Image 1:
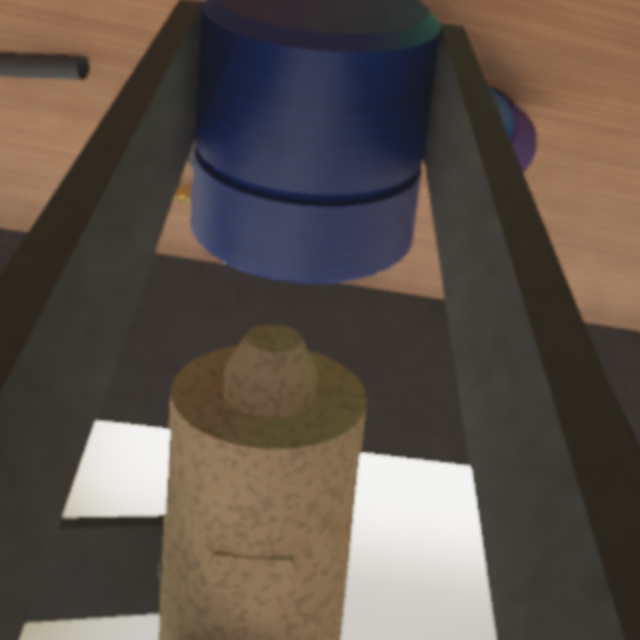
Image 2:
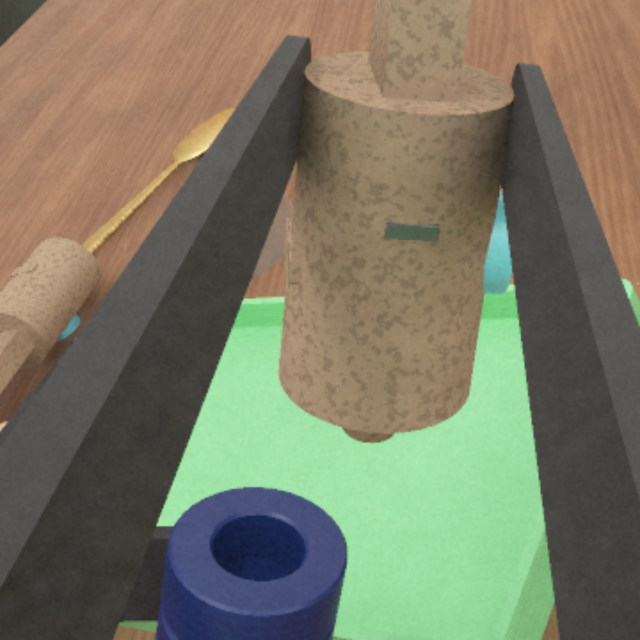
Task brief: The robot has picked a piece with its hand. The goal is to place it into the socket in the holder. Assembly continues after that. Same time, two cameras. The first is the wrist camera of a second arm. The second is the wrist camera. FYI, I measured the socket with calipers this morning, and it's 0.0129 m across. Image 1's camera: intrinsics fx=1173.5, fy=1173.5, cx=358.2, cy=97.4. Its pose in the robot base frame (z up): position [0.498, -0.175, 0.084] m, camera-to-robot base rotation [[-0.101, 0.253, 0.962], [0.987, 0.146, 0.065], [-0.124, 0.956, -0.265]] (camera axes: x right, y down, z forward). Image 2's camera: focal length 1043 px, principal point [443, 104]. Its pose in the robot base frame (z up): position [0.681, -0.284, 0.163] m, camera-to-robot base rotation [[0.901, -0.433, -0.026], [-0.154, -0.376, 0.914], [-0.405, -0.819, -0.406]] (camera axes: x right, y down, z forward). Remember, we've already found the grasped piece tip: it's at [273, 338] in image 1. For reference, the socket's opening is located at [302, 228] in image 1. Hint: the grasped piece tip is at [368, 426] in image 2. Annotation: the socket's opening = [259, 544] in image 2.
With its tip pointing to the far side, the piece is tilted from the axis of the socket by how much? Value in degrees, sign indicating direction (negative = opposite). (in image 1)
4
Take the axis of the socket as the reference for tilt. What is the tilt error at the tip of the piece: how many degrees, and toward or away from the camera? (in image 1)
4° away from the camera
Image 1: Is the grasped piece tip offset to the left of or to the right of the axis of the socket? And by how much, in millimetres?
left, 2 mm
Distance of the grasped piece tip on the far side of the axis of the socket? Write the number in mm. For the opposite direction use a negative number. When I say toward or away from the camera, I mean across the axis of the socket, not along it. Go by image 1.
12
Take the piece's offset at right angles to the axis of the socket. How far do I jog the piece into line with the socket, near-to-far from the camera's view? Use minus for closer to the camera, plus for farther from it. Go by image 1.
-12 mm
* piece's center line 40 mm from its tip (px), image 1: [253, 599]
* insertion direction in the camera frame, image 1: [0.10, -0.93, -0.35]
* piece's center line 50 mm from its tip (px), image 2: [411, 67]
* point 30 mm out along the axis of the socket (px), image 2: [290, 356]
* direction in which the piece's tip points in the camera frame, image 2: [-0.12, 0.95, 0.30]
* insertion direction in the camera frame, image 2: [-0.18, 0.94, 0.29]
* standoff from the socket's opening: 22 mm
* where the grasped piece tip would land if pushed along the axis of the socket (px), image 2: [343, 558]
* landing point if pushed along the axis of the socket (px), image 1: [287, 183]
